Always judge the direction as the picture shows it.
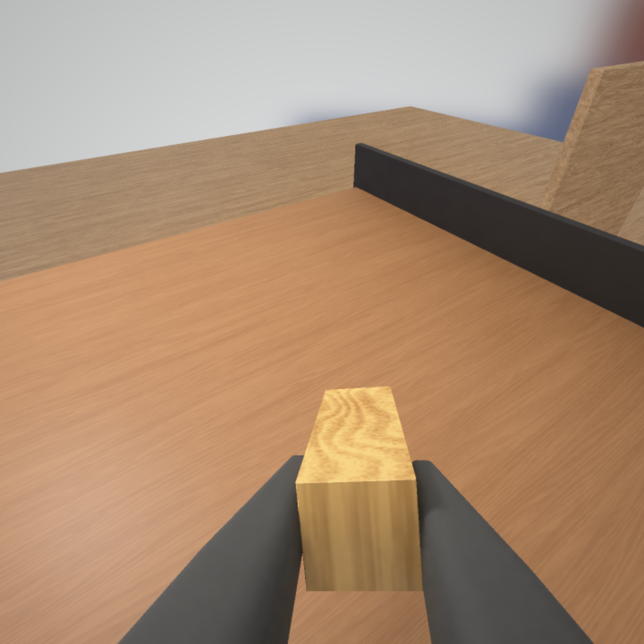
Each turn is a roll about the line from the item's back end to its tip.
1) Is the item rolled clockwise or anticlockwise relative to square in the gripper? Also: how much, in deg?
anticlockwise, 5°
